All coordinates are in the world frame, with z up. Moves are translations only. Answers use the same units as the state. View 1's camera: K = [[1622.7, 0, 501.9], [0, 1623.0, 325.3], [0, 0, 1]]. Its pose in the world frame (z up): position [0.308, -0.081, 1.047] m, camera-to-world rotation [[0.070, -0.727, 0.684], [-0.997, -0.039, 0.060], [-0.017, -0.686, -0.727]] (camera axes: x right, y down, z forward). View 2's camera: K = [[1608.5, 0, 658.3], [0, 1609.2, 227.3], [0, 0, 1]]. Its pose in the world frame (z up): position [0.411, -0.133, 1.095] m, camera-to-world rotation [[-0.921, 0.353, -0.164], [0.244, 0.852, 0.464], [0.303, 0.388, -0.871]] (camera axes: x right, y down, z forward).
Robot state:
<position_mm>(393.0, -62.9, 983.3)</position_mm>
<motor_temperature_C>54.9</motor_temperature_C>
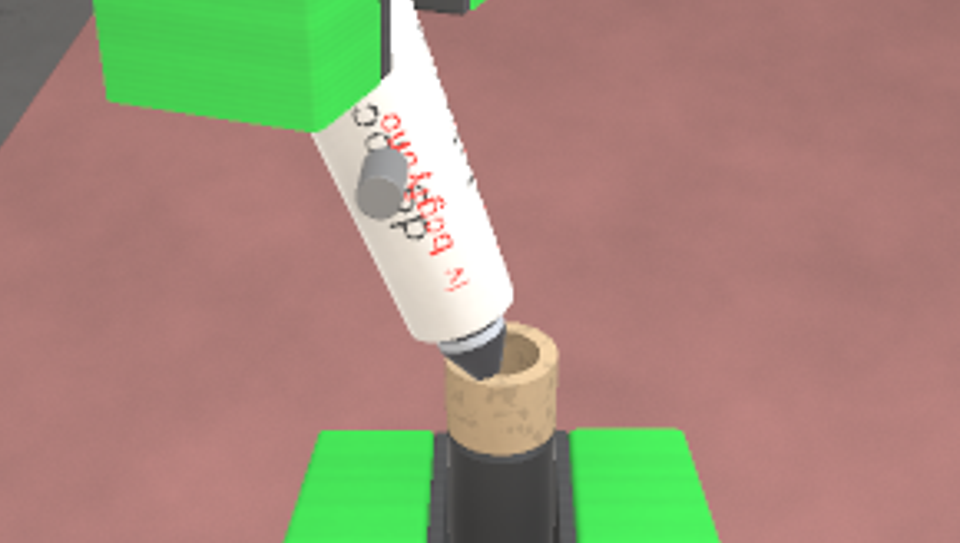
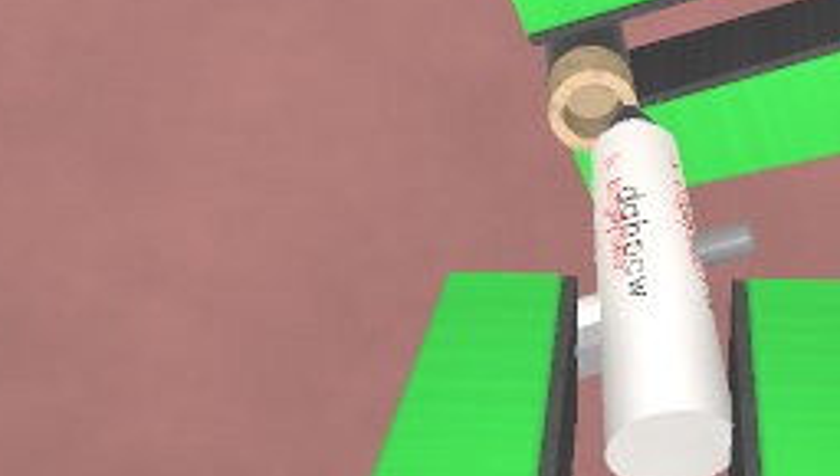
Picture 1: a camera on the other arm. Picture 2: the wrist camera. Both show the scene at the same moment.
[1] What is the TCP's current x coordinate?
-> 393.0
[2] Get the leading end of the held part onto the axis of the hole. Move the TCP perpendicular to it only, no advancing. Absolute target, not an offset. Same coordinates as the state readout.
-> (396.1, -63.7, 982.6)
